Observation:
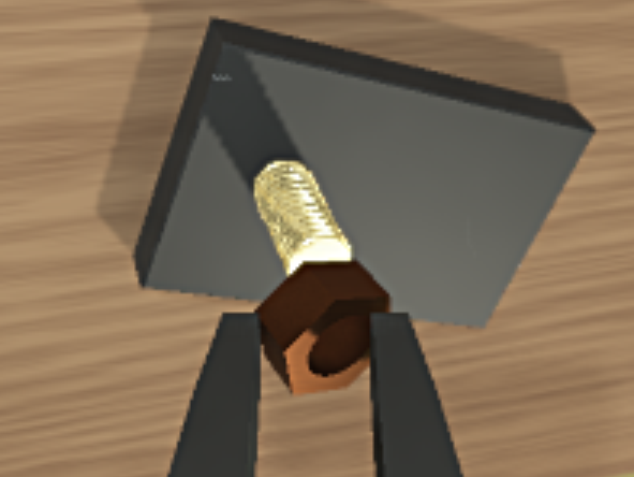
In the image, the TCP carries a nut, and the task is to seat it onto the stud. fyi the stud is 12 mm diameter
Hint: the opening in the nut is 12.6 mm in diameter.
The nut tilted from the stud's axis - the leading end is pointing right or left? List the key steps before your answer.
Leading end at (309, 306)
10 mm back along its center line: (340, 345)
If it were straight, that would be at (326, 346)
The difference has a component of 13.4 px right
At about 6.35 px/mm, that's 13.4 / 6.35 = 2.1 mm
Its back end leans asin(2.1 / 10) = 12° that way, so its leading end points left
=> Left
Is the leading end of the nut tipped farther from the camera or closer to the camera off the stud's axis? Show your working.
Leading end at (309, 306)
10 mm back along its center line: (340, 345)
If it were straight, that would be at (326, 346)
The difference has a component of 6.6 px farther from the camera
At about 4.45 px/mm, that's 6.6 / 4.45 = 1.5 mm
Its back end leans asin(1.5 / 10) = 9° that way, so its leading end points closer to the camera
=> Closer
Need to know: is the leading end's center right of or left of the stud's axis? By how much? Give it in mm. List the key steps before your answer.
Leading end at (309, 306), stud at (319, 263)
Gap along the axis ≈ 10.7 mm
Pushed straight on, it lands at (291, 267)
Its miss has a component of 26.5 px left
Scale that way ≈ 5.77 px/mm
Offset = 26.5 / 5.77 = 4.6 mm
=> Left, 4.6 mm
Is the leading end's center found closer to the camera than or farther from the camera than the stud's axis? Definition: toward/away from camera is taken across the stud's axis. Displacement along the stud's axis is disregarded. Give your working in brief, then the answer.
Leading end at (309, 306), stud at (319, 263)
Gap along the axis ≈ 10.7 mm
Pushed straight on, it lands at (291, 267)
Its miss has a component of 8.4 px closer to the camera
Scale that way ≈ 4.35 px/mm
Offset = 8.4 / 4.35 = 1.9 mm
=> Closer
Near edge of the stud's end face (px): (309, 240)
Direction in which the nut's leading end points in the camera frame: [-0.51, -0.58, 0.64]
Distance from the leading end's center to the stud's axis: 5.0 mm
